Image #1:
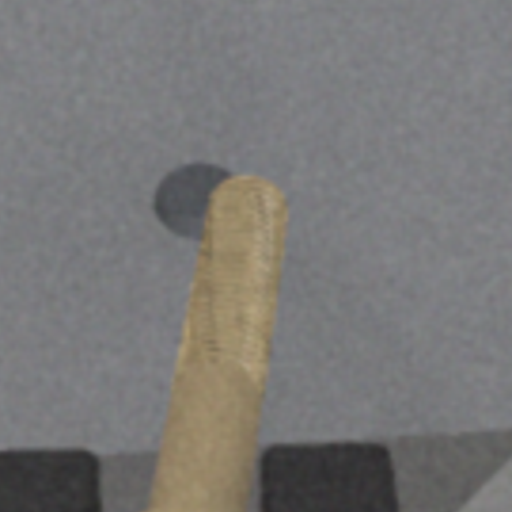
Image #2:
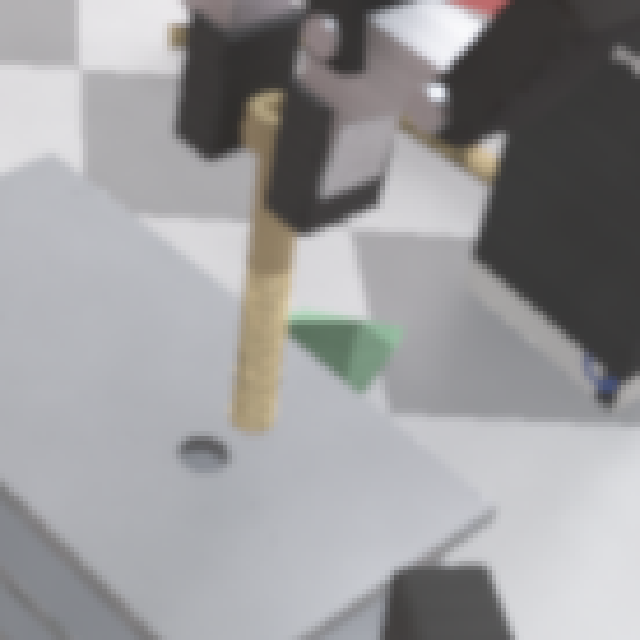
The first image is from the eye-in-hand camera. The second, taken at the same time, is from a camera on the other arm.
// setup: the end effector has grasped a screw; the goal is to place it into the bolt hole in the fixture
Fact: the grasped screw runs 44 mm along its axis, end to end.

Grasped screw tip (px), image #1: (248, 208)
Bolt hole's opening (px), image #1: (199, 202)
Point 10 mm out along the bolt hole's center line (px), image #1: (202, 278)
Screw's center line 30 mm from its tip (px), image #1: (205, 464)
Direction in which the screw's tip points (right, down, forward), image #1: [0.15, -0.51, 0.85]
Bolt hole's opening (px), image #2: (204, 454)
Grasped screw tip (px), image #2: (251, 421)
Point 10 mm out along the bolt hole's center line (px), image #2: (214, 398)
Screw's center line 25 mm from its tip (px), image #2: (271, 252)
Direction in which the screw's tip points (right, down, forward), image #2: [0.01, 0.82, 0.57]
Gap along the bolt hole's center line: 6.9 mm
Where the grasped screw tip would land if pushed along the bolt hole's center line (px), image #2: (243, 459)
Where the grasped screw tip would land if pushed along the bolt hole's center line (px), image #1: (244, 157)

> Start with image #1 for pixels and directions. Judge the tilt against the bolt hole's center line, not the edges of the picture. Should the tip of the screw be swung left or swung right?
It should be swung left.

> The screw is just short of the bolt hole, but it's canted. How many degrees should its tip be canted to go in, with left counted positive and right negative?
+7°

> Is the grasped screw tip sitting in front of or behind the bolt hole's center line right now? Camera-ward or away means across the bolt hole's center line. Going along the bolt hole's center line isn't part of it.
In front

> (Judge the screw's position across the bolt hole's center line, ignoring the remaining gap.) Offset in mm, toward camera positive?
3.8 mm

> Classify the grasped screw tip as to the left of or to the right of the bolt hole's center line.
Right

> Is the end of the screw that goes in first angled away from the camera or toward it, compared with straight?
away

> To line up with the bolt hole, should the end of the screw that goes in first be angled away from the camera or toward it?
toward

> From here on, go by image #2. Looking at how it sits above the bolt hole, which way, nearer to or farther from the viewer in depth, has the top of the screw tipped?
Away from the viewer

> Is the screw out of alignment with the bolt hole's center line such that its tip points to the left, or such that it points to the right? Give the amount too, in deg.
Right, 4°

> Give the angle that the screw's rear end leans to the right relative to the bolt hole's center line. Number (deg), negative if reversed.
-4
